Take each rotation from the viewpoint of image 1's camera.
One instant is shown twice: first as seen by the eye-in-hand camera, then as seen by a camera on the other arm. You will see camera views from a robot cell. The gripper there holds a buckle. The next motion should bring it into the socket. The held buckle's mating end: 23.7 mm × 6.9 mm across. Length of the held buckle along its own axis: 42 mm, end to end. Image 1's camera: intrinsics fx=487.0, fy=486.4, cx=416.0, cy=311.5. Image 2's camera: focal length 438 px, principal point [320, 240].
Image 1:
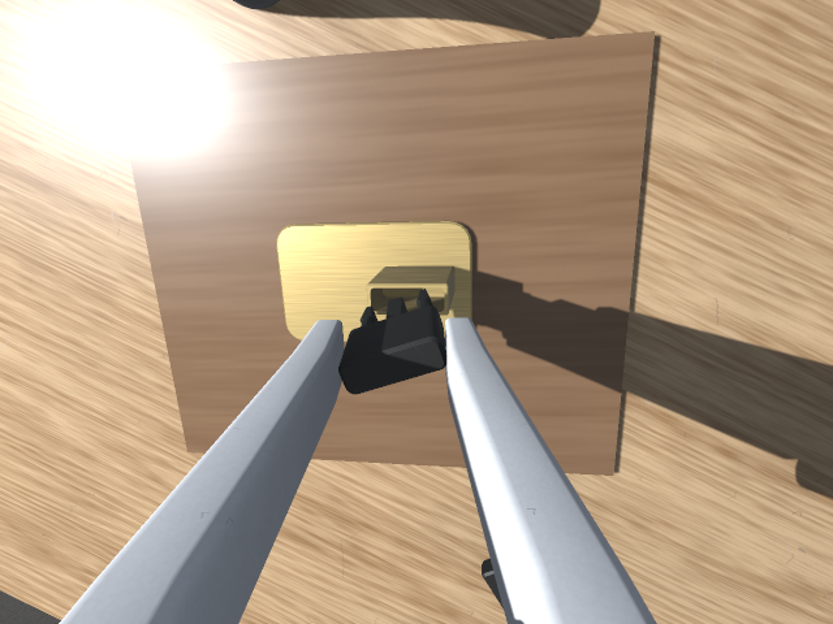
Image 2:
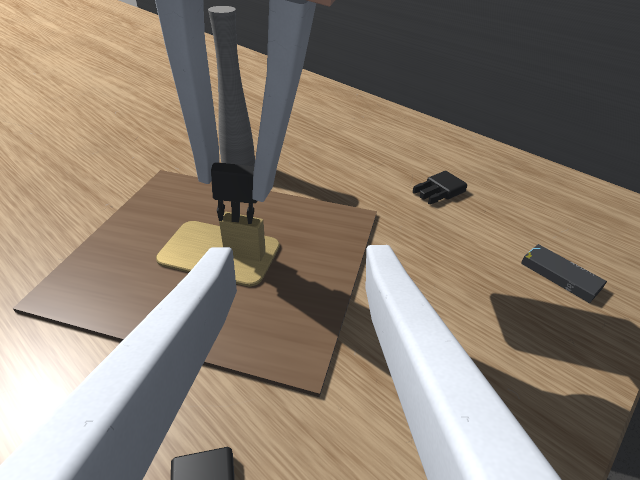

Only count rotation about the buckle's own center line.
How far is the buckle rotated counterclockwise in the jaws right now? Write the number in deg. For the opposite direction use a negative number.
18
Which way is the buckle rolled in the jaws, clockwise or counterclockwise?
Counterclockwise
